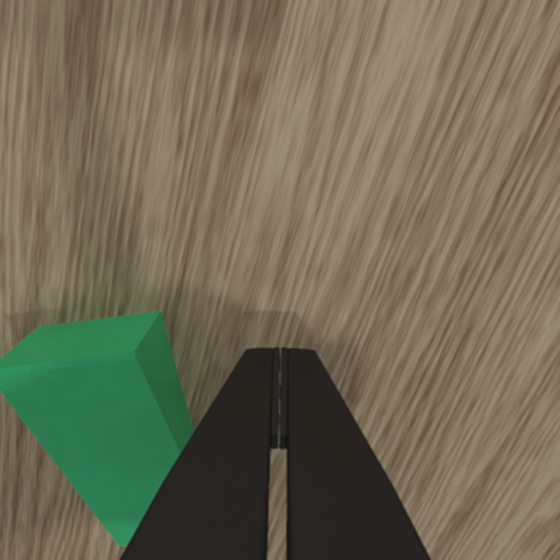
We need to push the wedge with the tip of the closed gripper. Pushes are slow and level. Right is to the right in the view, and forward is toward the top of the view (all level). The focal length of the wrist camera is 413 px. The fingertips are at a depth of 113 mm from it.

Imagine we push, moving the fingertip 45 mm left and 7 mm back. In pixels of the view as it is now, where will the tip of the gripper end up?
[121, 376]

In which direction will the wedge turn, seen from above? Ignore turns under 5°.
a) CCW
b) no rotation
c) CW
a

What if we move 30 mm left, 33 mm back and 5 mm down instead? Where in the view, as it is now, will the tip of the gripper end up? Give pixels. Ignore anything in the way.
[186, 435]
